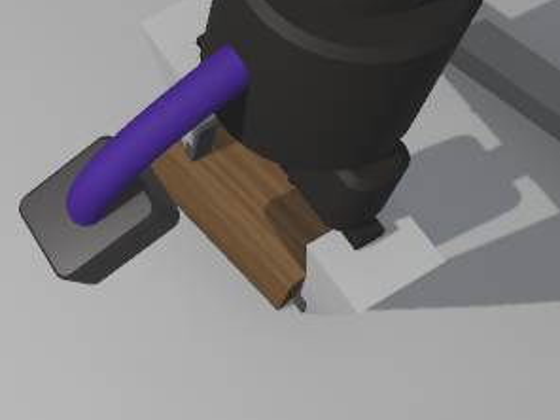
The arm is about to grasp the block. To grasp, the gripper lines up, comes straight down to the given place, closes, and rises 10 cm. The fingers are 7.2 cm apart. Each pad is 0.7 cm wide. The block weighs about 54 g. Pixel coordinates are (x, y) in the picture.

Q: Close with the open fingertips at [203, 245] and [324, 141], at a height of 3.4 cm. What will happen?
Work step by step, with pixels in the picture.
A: Way in: clear.
Between the pads: nothing. They close 0.5 cm short of it.
Answer: The fingers miss it, and close on air.
